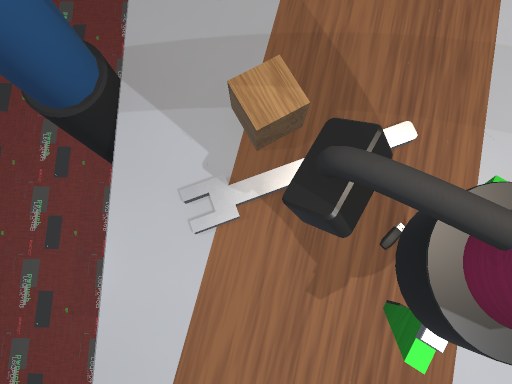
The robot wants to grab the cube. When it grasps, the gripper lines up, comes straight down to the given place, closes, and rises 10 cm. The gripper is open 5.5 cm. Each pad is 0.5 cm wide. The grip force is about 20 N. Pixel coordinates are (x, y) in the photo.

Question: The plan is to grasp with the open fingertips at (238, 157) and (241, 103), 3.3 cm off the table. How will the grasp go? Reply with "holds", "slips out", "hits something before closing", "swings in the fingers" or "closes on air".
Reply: hits something before closing
